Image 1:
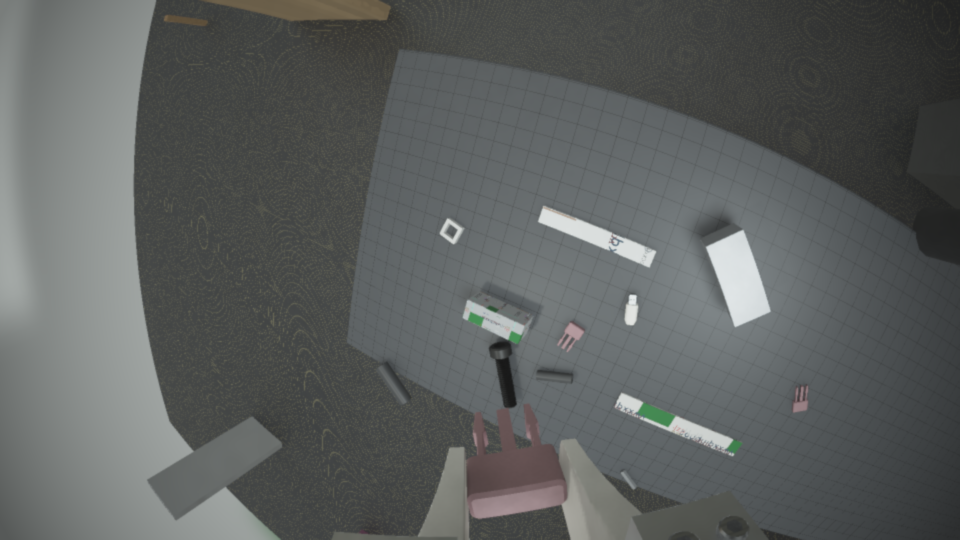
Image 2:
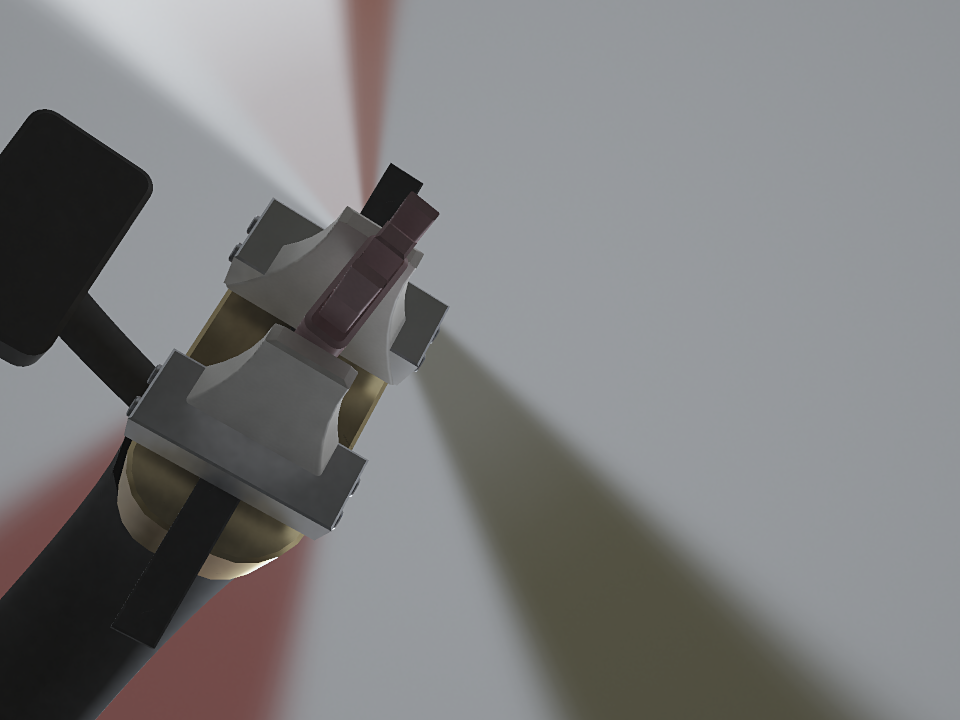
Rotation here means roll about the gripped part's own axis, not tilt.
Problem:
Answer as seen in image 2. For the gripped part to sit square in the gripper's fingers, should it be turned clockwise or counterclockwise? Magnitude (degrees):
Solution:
Counterclockwise, 7.4°
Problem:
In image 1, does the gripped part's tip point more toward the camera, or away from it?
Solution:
Away
